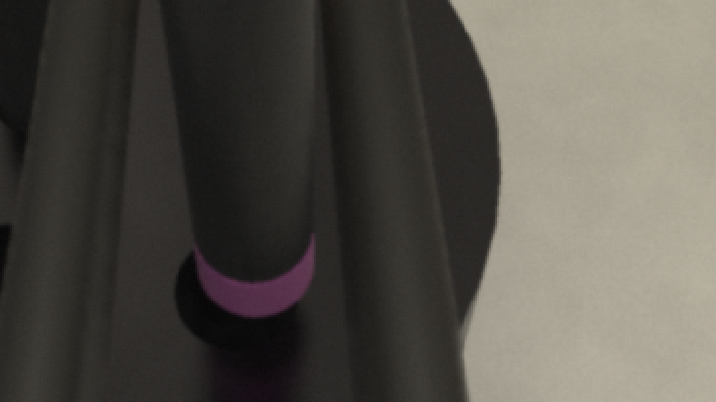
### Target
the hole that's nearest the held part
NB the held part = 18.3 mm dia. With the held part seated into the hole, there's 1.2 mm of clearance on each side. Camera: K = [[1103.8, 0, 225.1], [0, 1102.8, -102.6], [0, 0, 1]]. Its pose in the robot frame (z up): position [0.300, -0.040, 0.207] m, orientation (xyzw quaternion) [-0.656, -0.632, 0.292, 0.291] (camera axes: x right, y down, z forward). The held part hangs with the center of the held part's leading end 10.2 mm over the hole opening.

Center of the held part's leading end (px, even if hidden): [255, 264]
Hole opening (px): [236, 289]
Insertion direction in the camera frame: [0.02, 0.75, 0.66]
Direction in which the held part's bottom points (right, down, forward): [0.05, 0.72, 0.69]
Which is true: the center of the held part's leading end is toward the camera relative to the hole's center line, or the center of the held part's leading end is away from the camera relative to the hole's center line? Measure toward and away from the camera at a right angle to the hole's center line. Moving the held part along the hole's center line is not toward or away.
Toward
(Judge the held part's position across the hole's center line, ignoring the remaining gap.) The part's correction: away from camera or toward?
Away from the camera.
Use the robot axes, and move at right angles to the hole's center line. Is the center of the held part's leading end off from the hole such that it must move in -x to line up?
Yes
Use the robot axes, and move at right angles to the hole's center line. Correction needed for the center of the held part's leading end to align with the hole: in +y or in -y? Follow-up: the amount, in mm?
3.2 mm -y
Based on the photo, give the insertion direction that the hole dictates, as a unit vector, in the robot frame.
[0.00, 0.00, -1.00]
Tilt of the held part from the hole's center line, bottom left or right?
Right
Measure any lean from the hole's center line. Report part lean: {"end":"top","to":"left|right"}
{"end":"top","to":"left"}
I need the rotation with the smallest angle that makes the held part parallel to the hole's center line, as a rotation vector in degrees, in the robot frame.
[-2, -2, 0]
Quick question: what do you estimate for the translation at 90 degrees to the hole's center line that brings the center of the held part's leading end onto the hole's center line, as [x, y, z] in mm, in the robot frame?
[-1.4, -3.2, 0.0]
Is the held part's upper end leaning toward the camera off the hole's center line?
Yes
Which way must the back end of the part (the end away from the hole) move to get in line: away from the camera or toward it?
Away from the camera
